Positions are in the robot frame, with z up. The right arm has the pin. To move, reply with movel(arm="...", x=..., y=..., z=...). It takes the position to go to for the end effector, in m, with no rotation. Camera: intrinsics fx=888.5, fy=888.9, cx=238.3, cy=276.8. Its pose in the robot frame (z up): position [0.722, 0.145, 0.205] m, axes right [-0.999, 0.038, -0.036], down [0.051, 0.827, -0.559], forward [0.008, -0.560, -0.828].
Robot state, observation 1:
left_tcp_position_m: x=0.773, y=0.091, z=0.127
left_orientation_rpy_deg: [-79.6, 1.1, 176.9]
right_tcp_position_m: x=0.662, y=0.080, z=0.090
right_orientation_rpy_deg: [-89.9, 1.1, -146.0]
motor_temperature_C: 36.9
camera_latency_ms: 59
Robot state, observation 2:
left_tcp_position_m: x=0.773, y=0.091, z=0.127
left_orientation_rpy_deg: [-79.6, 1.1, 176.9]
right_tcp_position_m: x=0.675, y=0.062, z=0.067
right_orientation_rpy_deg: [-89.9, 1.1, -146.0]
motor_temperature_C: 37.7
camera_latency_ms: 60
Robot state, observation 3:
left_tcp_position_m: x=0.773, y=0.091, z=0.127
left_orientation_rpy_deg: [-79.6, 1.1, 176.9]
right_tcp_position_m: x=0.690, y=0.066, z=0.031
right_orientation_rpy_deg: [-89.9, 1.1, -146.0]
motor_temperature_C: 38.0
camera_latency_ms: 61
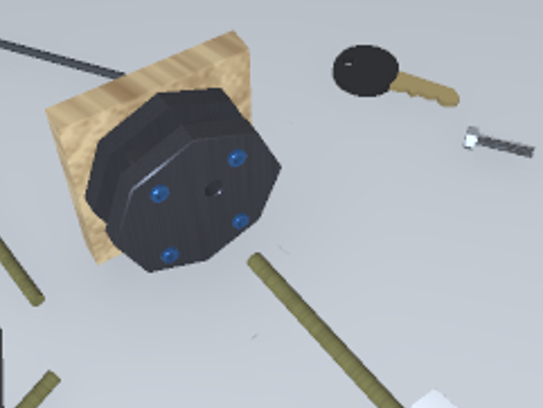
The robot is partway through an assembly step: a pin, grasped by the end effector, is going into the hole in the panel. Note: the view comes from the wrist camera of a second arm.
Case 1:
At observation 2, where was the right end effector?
x=0.675, y=0.062, z=0.067

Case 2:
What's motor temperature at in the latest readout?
38.0 C
